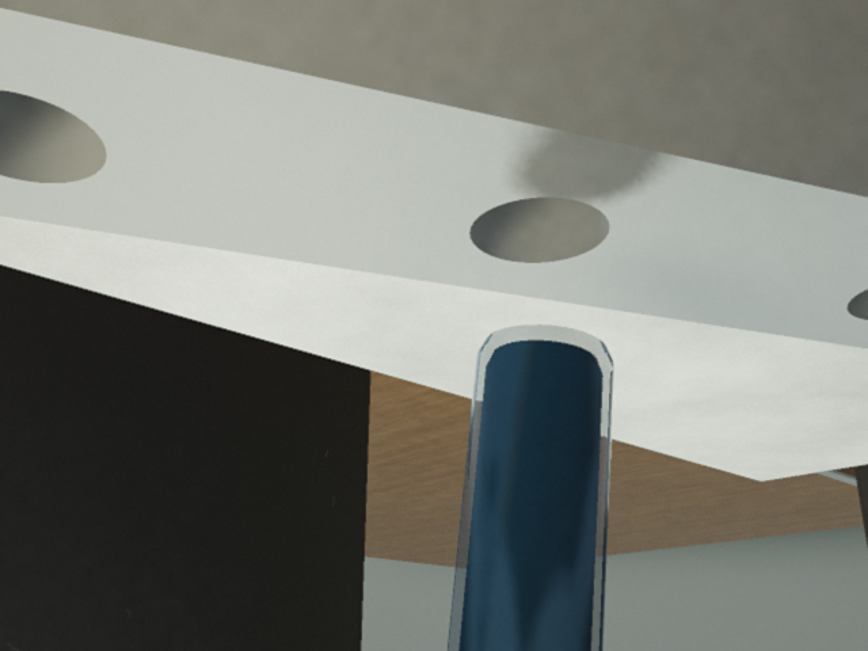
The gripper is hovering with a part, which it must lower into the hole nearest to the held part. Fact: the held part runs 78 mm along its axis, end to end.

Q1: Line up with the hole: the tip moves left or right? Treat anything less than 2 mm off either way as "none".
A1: none
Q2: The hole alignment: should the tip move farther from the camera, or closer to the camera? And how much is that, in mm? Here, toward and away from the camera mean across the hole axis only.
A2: 3.3 mm farther
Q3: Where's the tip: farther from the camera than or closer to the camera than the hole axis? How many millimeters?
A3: 3.3 mm closer
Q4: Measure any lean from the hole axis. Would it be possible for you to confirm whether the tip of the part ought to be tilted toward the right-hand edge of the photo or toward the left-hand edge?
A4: It ought to be tilted toward the left-hand edge.
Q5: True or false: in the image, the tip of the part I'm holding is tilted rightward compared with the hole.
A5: True
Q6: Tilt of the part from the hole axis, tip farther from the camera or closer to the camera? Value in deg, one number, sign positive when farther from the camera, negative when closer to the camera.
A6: 1
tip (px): (545, 348)
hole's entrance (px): (539, 232)
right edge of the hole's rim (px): (609, 228)
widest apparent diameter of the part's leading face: 123 px
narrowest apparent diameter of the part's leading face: 44 px
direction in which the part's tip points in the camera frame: [0.11, -0.92, 0.36]
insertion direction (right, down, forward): [0.01, -0.93, 0.37]
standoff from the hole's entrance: 10.5 mm
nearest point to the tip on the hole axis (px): (544, 364)
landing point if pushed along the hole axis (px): (539, 210)
